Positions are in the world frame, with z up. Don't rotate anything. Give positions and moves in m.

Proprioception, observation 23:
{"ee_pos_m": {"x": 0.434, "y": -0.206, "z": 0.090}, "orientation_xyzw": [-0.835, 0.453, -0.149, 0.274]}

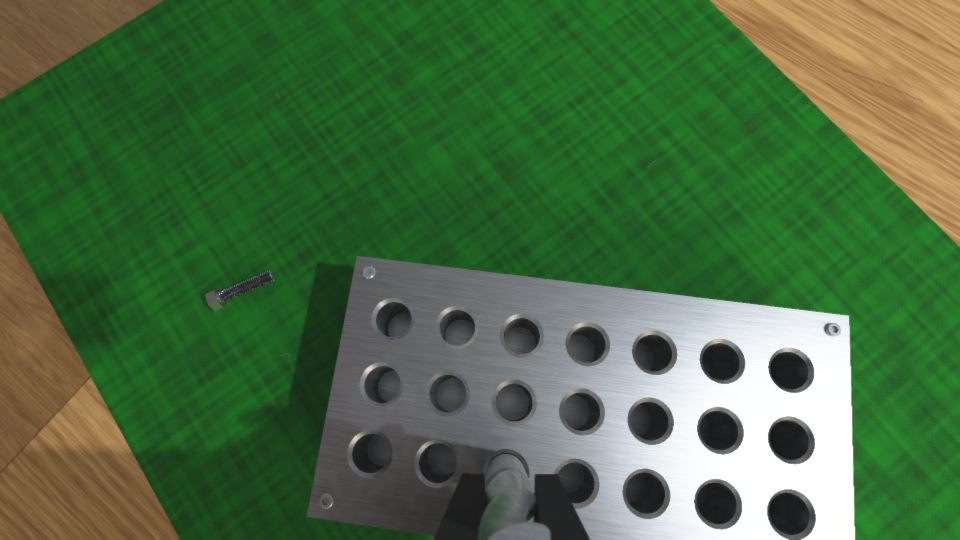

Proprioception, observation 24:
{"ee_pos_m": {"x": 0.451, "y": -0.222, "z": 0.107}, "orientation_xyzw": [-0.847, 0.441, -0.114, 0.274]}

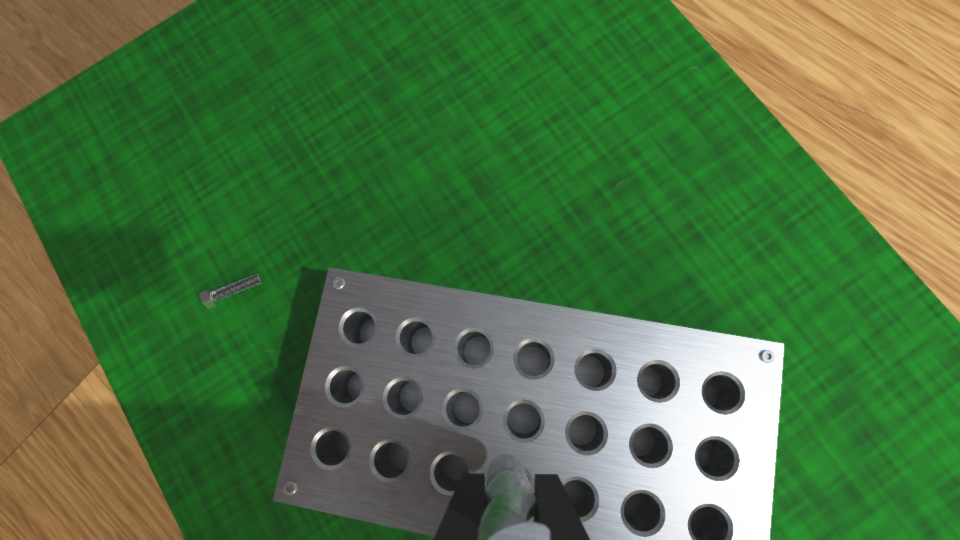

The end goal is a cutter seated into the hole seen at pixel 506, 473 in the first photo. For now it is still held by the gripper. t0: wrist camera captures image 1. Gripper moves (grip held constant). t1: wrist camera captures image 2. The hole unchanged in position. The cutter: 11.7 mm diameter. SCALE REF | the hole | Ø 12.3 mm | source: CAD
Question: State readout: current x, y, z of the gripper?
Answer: {"x": 0.451, "y": -0.222, "z": 0.107}
